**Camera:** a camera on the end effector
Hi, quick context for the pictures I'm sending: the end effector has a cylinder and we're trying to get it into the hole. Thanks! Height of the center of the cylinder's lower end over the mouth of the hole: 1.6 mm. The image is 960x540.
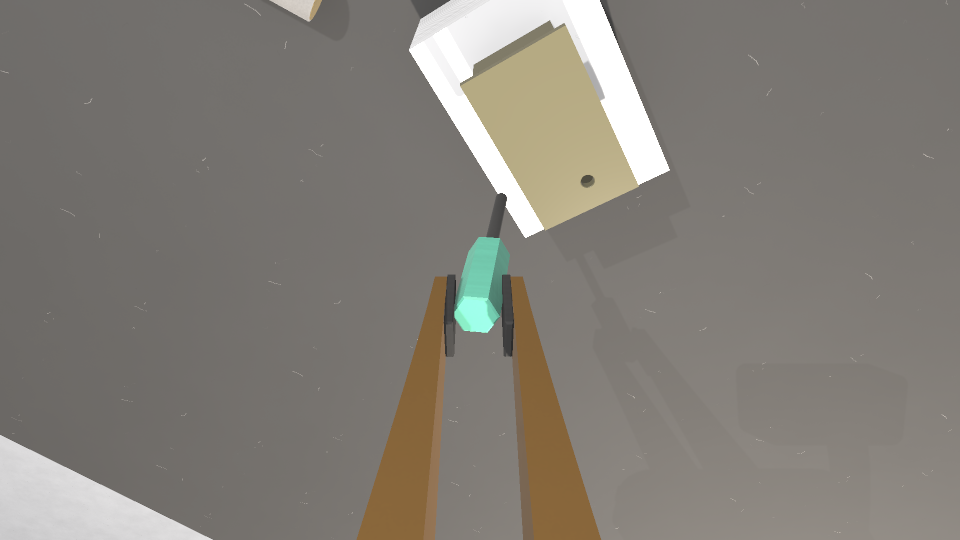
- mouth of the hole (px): [587, 181]
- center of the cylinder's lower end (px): [501, 198]
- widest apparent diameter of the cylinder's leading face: 12 px
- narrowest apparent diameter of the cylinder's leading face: 10 px
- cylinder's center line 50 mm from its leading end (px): [484, 273]
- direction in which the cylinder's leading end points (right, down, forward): [0.13, -0.52, 0.85]
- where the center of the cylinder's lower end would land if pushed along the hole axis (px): [501, 195]
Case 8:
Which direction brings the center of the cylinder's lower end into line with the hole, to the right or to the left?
right
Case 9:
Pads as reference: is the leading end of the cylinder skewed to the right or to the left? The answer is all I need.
right
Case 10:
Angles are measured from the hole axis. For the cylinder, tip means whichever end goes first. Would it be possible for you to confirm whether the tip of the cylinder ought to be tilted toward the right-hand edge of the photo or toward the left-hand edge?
It ought to be tilted toward the left-hand edge.
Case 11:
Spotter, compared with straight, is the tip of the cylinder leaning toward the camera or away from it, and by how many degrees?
Away from the camera, 5°
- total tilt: 8°
